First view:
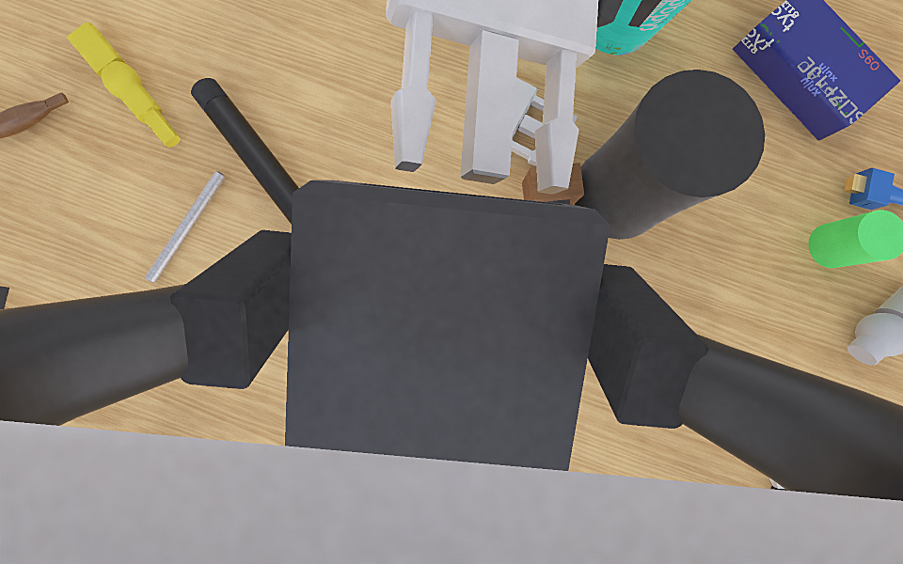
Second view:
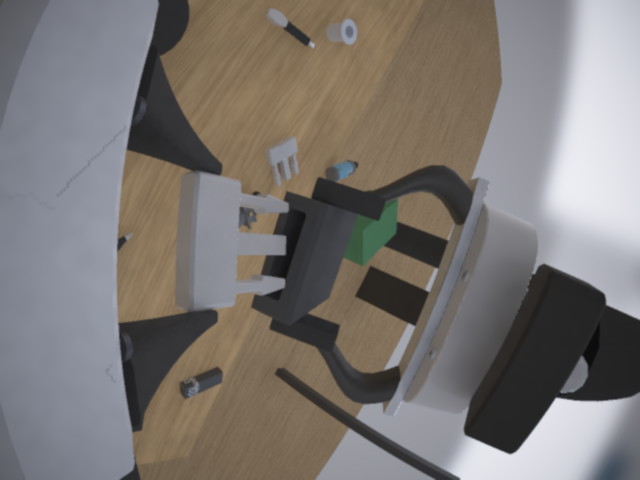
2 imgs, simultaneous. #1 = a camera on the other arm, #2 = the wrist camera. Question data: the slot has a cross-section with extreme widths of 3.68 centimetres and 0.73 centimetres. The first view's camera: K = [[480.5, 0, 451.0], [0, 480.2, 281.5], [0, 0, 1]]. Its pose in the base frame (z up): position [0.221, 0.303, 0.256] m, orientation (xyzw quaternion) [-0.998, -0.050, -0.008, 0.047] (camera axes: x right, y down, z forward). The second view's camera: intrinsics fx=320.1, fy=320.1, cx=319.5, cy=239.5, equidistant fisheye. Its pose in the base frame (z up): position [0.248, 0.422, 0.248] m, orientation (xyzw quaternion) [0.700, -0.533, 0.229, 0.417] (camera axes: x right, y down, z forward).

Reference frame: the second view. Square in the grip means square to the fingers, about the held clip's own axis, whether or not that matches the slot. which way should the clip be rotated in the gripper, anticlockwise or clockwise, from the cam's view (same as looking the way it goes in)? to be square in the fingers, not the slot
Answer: anticlockwise
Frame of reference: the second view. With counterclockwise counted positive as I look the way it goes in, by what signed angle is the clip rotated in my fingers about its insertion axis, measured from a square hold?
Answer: -3°
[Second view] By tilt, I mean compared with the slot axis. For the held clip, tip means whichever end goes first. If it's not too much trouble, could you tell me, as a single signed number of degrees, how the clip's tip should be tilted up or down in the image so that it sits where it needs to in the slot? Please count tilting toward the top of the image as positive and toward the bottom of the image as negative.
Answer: +5°
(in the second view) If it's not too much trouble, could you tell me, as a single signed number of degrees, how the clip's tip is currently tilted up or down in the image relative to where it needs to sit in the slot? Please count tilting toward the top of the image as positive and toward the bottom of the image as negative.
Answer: -5°
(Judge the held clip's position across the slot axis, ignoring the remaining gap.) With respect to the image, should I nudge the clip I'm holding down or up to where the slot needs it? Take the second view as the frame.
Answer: down
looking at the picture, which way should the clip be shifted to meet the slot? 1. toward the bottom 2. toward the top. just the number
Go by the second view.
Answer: 1
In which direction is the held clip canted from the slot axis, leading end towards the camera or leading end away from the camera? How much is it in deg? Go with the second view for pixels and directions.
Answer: towards, 13°
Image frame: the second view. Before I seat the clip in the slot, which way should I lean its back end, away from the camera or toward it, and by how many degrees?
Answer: Toward the camera, by 13 degrees.
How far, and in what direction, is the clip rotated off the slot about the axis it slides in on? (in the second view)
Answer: 18 degrees counterclockwise
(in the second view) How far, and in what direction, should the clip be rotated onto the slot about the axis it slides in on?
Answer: 18 degrees clockwise
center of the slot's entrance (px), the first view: [462, 194]
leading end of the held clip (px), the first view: [484, 179]
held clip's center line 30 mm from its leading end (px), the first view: [495, 18]
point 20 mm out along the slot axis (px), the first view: [474, 76]
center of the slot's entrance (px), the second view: [284, 255]
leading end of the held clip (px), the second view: [280, 245]
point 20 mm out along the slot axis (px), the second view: [260, 259]
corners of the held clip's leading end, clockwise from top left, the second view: [276, 203], [288, 202], [284, 288], [272, 286]
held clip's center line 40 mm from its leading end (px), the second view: [194, 241]
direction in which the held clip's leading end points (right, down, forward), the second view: [0.52, 0.04, 0.85]
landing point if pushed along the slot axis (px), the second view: [283, 244]
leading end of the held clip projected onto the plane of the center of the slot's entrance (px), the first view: [482, 196]
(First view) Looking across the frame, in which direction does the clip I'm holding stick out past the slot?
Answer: To the right.
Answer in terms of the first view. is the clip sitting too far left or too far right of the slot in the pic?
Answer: too far right
